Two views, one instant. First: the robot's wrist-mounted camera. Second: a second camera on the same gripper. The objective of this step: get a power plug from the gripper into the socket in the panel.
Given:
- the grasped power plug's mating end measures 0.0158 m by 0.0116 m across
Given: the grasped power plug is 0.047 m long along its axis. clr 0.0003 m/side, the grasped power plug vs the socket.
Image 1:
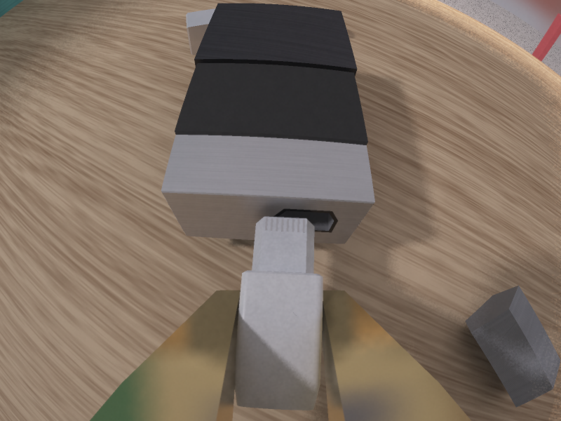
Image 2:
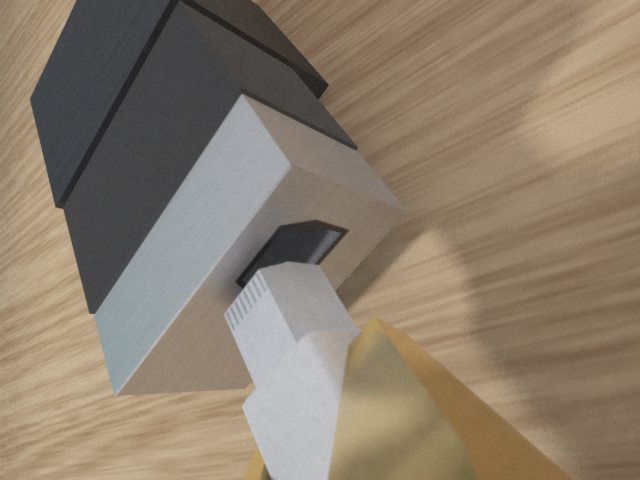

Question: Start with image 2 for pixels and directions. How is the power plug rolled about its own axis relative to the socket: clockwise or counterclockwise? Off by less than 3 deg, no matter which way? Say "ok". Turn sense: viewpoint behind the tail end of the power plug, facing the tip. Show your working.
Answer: Across its tip, its midline runs from [244, 322] to [293, 261]
Matched to the socket, that would run from [242, 322] to [295, 261]
So it's rolled about 4° counterclockwise
Final answer: Counterclockwise

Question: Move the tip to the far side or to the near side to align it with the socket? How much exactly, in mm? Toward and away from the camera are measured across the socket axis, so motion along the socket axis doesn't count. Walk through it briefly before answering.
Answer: Image 2: tip at [268, 292], socket at [288, 261]
Image 1: tip at [285, 225], socket at [304, 221]
Let g be the gap along the axis, d the offset away from image 2's camera, and s the offset to the right in image 2
s ≈ -5.6 mm
In image 2 it looks 2.9 mm out along the axis: 0.82 g + 0.57 d + 0.02 s = 2.9
In image 1 it looks -5.4 mm across the axis (right is positive): -0.68 d + 0.73 s = -5.4
Solving: g = 2.3 mm, d = 1.9 mm
Final answer: Near side, 1.9 mm
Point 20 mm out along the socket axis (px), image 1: [305, 291]
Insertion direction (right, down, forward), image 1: [0.03, -0.89, 0.45]
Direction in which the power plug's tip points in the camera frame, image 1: [0.05, -0.90, 0.43]
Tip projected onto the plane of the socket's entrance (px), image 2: [262, 282]
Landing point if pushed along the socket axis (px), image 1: [285, 217]

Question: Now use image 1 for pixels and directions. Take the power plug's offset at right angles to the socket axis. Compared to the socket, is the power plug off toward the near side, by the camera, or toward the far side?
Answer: Toward the near side, 2.3 mm.

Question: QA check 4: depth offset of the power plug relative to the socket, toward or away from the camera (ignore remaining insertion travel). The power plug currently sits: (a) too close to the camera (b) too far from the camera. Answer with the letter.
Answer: a
